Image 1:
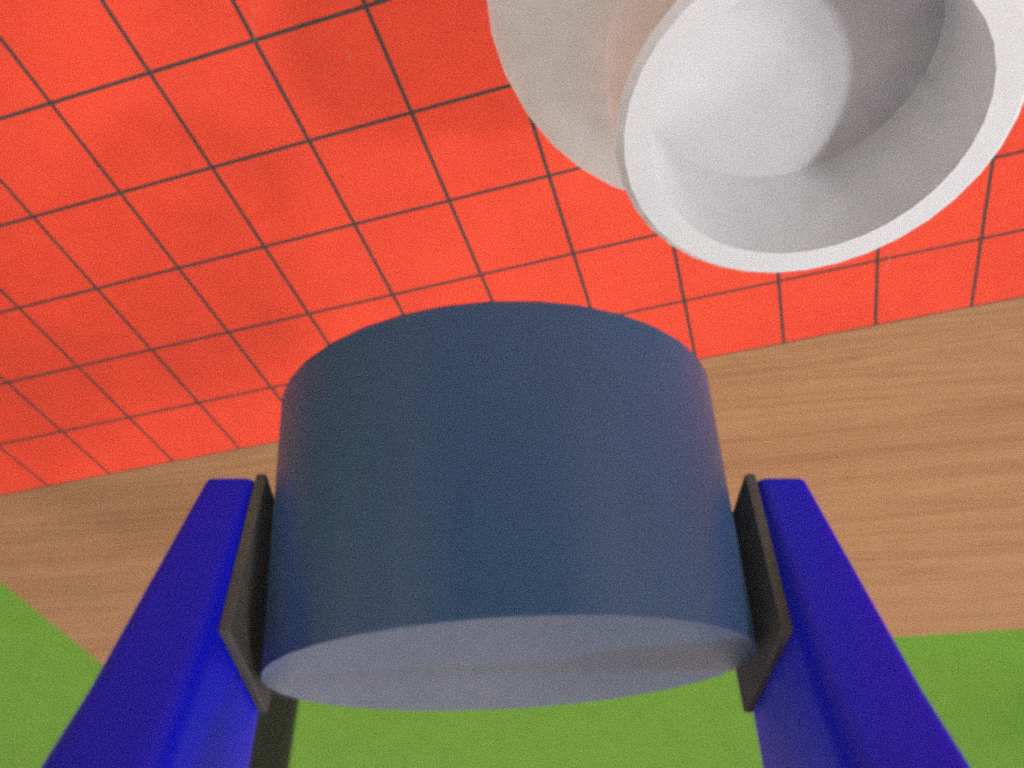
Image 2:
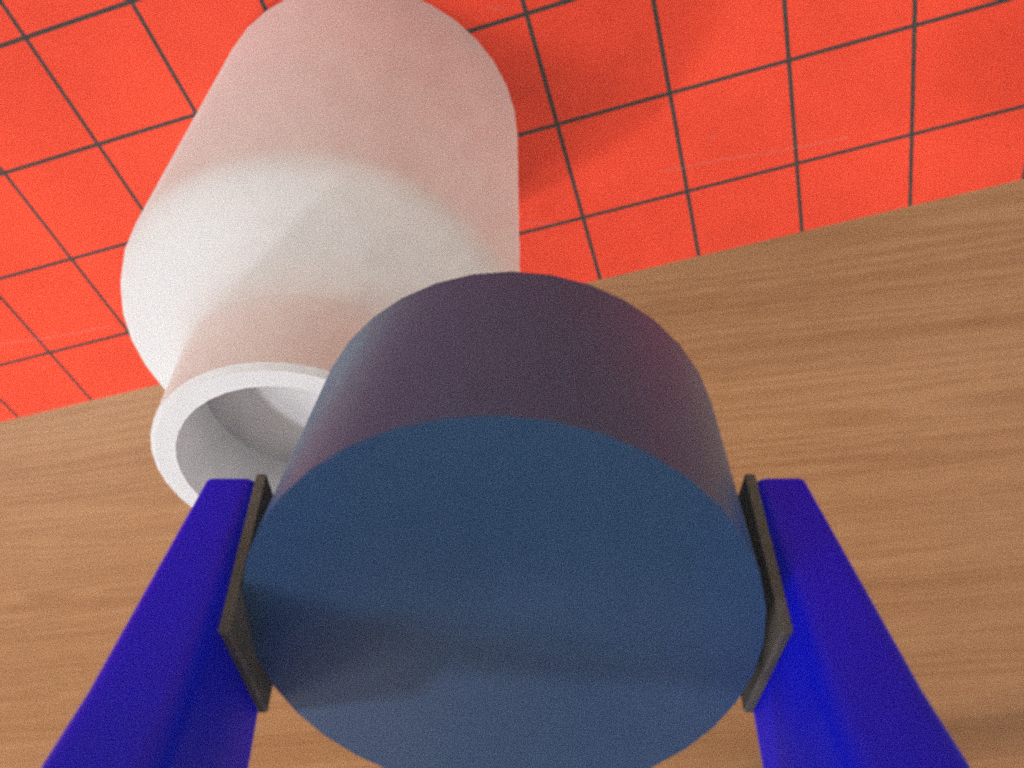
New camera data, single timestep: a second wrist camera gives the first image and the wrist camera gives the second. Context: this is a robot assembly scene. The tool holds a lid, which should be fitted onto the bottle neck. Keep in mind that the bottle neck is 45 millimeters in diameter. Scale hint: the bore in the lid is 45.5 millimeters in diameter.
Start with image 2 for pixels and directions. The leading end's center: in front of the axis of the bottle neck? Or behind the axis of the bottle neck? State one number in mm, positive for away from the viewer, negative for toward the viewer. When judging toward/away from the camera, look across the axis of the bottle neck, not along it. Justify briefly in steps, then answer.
Image 2: leading end at (514, 455), bottle neck at (291, 467)
Image 1: leading end at (496, 416), bottle neck at (817, 126)
Let g be the gap along the axis, d the offset away from image 2's camera, and s the offset to the right in image 2
s ≈ 30.9 mm
In image 2 it looks -7.1 mm out along the axis: 0.77 g + 0.63 d - 0.09 s = -7.1
In image 1 it looks 14.6 mm out along the axis: 0.6 g - 0.59 d - 0.54 s = 14.6
Solving: g = 20.6 mm, d = -32.1 mm
Answer: -32.1
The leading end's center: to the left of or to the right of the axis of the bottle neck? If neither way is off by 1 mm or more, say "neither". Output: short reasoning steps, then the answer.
Leading end at (514, 455), bottle neck at (291, 467)
Gap along the axis ≈ 20.6 mm
Pushed straight on, it lands at (513, 347)
Its miss has a component of 203.2 px to the right
Scale that way ≈ 6.58 px/mm
Offset = 203.2 / 6.58 = 30.9 mm
Answer: right
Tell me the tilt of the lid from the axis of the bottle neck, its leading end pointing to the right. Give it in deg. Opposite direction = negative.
5
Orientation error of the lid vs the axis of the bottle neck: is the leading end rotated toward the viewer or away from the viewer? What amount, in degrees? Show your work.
Leading end at (514, 455)
20 mm back along its center line: (505, 564)
If it were straight, that would be at (515, 591)
The difference has a component of 22.8 px toward the viewer
At about 5.5 px/mm, that's 22.8 / 5.5 = 4.1 mm
Its rear end leans asin(4.1 / 20) = 12° that way, so its leading end points away from the viewer
Answer: away, 12°
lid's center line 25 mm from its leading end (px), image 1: (508, 627)
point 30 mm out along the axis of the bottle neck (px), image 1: (895, 315)
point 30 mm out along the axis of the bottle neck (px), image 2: (253, 631)
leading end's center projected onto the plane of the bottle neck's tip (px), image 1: (497, 297)
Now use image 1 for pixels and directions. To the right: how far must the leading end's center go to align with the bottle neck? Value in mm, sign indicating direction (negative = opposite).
41.3
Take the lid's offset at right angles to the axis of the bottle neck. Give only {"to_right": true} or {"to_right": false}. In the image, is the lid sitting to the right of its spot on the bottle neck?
{"to_right": false}
